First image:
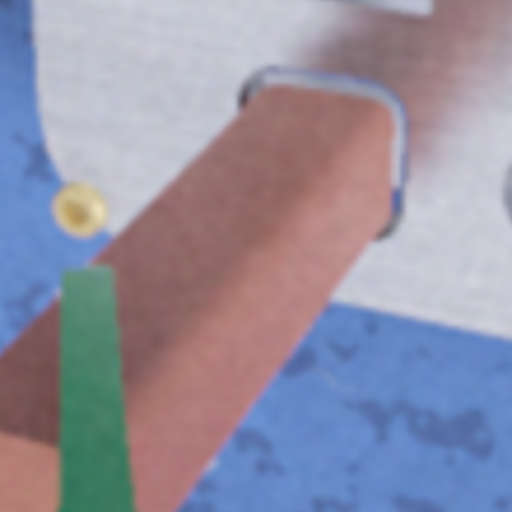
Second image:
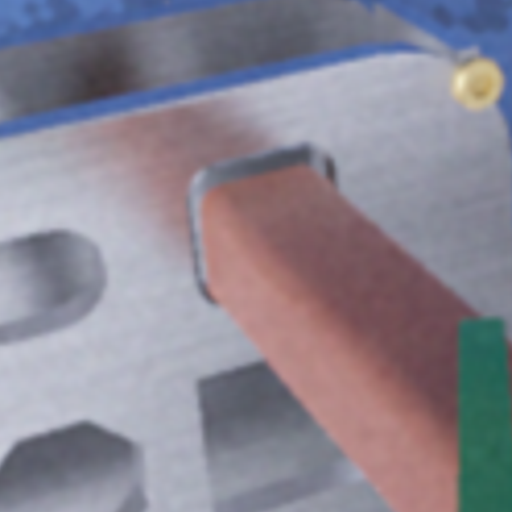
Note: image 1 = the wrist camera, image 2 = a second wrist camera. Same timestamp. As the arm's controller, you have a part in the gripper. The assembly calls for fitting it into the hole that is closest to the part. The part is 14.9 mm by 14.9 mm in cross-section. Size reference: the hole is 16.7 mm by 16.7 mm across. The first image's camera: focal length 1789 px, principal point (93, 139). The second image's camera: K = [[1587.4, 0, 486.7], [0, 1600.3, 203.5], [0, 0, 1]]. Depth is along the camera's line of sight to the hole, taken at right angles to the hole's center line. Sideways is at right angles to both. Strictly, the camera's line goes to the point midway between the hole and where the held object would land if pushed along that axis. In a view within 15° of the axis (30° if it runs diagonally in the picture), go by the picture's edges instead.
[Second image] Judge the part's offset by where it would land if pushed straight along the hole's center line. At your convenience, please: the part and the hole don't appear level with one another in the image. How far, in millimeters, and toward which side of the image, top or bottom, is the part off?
Toward the bottom, 0.8 mm
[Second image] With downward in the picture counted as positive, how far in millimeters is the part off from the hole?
+0.8 mm
